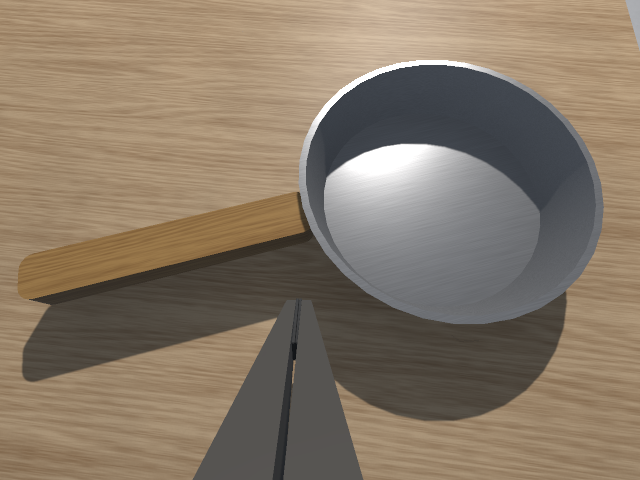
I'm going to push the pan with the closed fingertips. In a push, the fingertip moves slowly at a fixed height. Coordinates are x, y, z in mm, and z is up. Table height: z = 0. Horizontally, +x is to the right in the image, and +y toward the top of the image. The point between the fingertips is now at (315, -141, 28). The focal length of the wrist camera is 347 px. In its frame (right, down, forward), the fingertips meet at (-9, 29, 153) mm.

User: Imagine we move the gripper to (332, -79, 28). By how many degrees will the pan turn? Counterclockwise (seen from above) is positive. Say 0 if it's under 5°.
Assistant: -21

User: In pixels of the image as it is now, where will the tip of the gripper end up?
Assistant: (337, 182)

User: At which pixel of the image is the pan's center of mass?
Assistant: (413, 198)

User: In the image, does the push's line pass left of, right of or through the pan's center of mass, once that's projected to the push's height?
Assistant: Left of it

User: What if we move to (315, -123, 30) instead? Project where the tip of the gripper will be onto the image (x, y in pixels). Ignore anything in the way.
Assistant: (300, 265)

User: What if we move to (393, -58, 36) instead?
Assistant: (458, 136)

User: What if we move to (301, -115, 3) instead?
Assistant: (278, 265)
